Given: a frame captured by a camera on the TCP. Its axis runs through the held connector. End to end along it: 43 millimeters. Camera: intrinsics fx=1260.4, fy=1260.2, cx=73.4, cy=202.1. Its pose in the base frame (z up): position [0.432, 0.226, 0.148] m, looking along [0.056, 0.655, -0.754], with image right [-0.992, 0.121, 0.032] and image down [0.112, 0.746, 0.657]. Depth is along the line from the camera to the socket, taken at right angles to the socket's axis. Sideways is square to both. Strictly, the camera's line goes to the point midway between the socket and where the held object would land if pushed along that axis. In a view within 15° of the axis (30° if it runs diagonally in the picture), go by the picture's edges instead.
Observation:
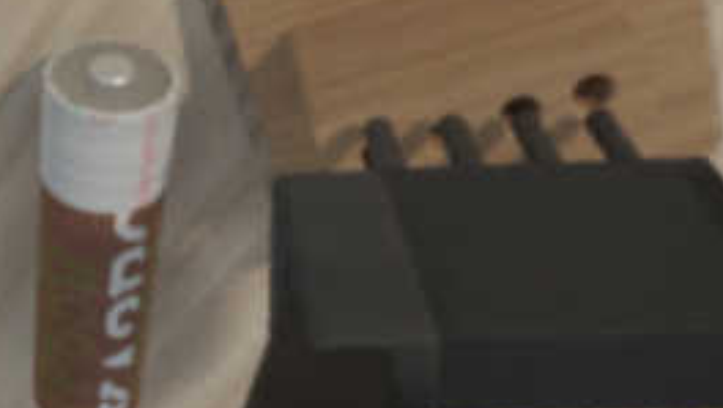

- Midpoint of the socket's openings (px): (484, 126)
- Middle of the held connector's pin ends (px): (487, 124)
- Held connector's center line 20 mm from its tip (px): (539, 222)
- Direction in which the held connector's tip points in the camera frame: [0.03, -0.53, 0.85]
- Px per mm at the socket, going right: 9.3
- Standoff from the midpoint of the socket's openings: 3.1 mm
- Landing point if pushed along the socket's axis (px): (480, 111)
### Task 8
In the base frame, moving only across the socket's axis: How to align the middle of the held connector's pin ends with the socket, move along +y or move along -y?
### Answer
+y
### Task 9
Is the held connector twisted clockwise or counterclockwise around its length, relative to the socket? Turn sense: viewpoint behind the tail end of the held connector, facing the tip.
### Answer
Clockwise
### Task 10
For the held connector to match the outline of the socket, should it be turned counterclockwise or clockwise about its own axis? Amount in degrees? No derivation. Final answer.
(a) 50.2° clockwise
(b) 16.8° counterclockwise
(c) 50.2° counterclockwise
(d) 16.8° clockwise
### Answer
b
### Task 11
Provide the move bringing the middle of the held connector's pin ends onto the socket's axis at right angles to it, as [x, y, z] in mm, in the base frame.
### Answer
[-0.6, 1.9, 0.3]
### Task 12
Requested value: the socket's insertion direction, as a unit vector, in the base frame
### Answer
[-0.04, 0.16, -0.99]
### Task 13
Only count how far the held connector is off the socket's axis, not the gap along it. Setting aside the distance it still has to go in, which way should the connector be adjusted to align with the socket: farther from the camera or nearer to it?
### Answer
Farther
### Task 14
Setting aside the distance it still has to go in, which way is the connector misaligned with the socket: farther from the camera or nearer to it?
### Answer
Nearer
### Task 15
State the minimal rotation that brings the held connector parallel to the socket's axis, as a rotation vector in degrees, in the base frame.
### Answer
[0, 0, 0]
